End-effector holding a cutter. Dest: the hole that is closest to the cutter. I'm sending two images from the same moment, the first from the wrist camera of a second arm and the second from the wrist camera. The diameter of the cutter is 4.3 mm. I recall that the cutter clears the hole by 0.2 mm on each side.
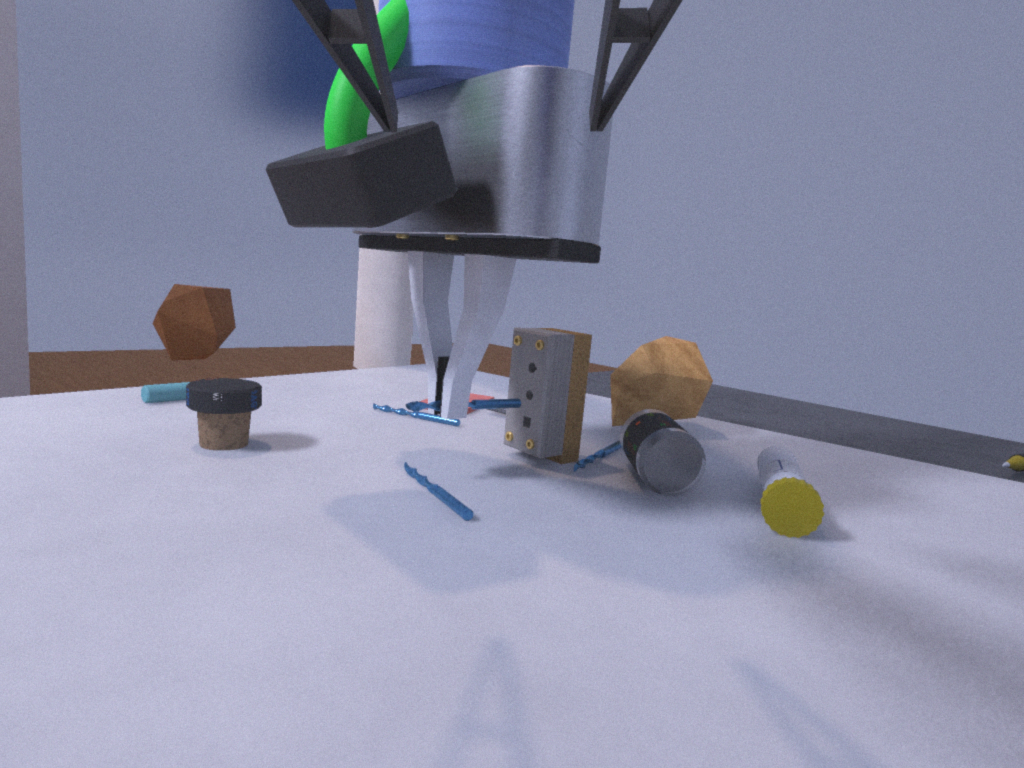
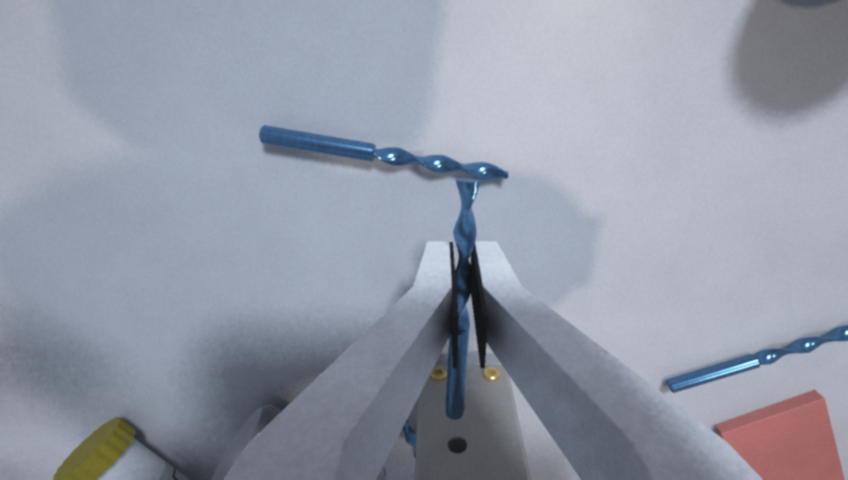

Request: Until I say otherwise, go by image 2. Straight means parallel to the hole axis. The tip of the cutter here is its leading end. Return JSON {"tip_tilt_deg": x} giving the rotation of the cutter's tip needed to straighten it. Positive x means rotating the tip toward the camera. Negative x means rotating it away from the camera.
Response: {"tip_tilt_deg": 2}
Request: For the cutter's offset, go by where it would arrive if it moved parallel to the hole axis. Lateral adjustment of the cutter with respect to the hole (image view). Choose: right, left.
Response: Right
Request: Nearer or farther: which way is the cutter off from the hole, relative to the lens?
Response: Farther
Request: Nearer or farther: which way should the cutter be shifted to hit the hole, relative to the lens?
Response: Nearer
